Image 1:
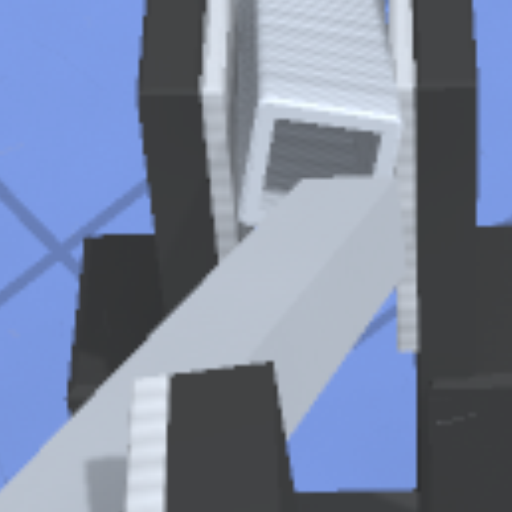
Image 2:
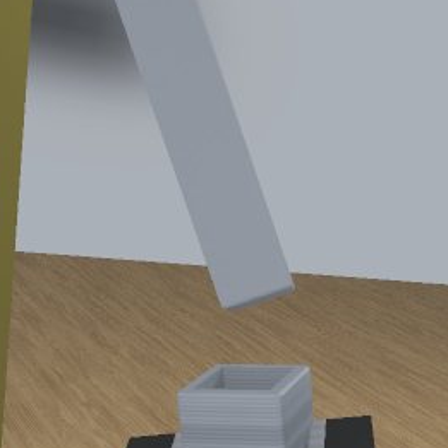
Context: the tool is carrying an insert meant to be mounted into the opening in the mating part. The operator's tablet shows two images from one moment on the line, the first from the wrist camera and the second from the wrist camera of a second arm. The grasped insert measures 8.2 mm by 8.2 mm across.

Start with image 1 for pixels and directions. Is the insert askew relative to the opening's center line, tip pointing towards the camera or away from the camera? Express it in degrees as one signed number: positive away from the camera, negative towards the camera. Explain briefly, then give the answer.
Tip at (355, 223)
30 mm back along its center line: (257, 341)
If it were straight, that would be at (375, 427)
The difference has a component of 80.7 px towards the camera
At about 11.55 px/mm, that's 80.7 / 11.55 = 7.0 mm
Its rear end leans asin(7.0 / 30) = 13° that way, so its tip points away from the camera
=> 13
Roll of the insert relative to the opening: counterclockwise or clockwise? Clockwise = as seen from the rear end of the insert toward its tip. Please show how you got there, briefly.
Across its tip, its midline runs from (307, 224) to (402, 222)
Matched to the opening, that would run from (308, 210) to (401, 236)
So it's rolled about 17° counterclockwise
=> counterclockwise
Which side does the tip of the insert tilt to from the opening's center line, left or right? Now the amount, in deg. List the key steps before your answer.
Tip at (355, 223)
30 mm back along its center line: (257, 341)
If it were straight, that would be at (375, 427)
The difference has a component of 109.4 px left
At about 13.89 px/mm, that's 109.4 / 13.89 = 7.9 mm
Its rear end leans asin(7.9 / 30) = 15° that way, so its tip points right
=> 15° right
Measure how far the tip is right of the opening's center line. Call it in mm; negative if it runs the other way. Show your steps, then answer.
Tip at (355, 223), opening at (319, 173)
Gap along the axis ≈ 9.4 mm
Pushed straight in, it lands at (349, 170)
Its miss has a component of 30.2 px right
Scale that way ≈ 11.45 px/mm
Offset = 30.2 / 11.45 = 2.6 mm
=> 2.6
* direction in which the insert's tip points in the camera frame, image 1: [0.21, -0.35, 0.91]
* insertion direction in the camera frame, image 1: [-0.07, -0.55, 0.83]
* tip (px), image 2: (260, 299)
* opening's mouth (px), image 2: (245, 378)
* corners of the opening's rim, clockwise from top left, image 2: (192, 388), (222, 366), (294, 367), (269, 390)
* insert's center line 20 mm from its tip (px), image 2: (203, 133)
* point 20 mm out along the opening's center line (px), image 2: (228, 208)
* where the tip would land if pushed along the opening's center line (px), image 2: (267, 376)
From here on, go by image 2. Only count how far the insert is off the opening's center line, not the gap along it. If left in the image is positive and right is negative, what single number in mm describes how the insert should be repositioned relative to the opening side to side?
+2.6 mm
